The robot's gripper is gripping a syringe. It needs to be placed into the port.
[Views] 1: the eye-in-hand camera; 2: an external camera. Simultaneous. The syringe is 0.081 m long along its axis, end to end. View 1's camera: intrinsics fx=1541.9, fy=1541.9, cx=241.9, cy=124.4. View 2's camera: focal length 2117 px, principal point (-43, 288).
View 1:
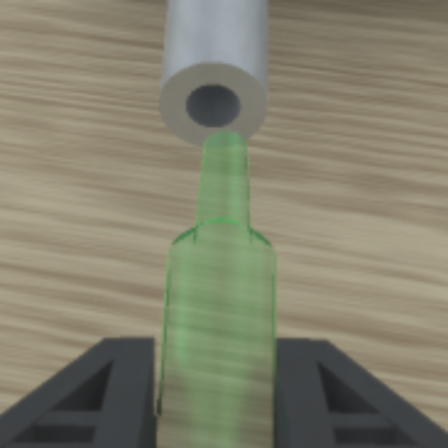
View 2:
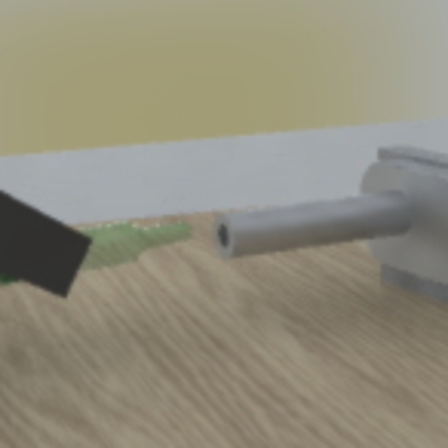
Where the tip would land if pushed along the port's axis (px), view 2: (226, 225)
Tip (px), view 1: (225, 147)
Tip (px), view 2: (188, 230)
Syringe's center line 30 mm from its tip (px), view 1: (218, 366)
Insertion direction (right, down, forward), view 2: [0.94, -0.13, 0.31]
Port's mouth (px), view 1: (213, 106)
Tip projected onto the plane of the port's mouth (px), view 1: (227, 84)
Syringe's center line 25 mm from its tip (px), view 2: (100, 247)
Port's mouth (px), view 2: (223, 236)
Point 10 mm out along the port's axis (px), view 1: (210, 163)
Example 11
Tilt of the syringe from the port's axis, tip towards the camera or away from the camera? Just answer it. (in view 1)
Towards
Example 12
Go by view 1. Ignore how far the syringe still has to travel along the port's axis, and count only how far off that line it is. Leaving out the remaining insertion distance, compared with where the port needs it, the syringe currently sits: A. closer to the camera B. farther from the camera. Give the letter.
A
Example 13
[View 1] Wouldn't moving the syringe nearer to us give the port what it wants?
No
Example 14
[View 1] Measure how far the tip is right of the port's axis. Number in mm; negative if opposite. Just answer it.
1.5
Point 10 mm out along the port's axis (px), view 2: (189, 240)
